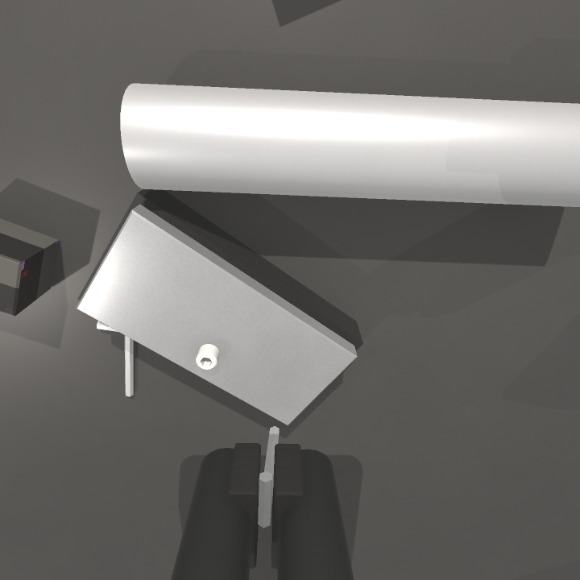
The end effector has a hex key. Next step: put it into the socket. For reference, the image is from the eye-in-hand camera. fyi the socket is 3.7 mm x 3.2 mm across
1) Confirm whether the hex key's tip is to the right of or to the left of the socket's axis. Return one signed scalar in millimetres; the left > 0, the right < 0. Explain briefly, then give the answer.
Tip at (274, 430), socket at (206, 362)
Gap along the axis ≈ 7.9 mm
Pushed straight in, it lands at (275, 411)
Its miss has a component of 76.5 px to the right
Scale that way ≈ 3.25 px/mm
Offset = 76.5 / 3.25 = 23.5 mm
Final answer: -23.5

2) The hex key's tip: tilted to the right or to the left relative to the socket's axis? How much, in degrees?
right, 4°

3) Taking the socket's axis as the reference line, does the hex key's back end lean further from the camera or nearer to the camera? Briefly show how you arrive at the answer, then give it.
Tip at (274, 430)
30 mm back along its center line: (264, 513)
If it were straight, that would be at (269, 530)
The difference has a component of 14.1 px nearer to the camera
At about 2.79 px/mm, that's 14.1 / 2.79 = 5.1 mm
Its back end leans asin(5.1 / 30) = 10° that way, so its tip points further from the camera
Final answer: nearer

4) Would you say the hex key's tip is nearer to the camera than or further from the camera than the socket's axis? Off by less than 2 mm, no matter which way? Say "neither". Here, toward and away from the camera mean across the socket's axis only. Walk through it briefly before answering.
Tip at (274, 430), socket at (206, 362)
Gap along the axis ≈ 7.9 mm
Pushed straight in, it lands at (275, 411)
Its miss has a component of 38.4 px further from the camera
Scale that way ≈ 2.53 px/mm
Offset = 38.4 / 2.53 = 15.2 mm
Final answer: further

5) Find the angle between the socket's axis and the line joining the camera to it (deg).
39°

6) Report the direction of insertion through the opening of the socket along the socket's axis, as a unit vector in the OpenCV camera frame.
[0.00, -0.44, 0.90]

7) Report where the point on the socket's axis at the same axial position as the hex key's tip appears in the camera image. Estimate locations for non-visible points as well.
(200, 379)
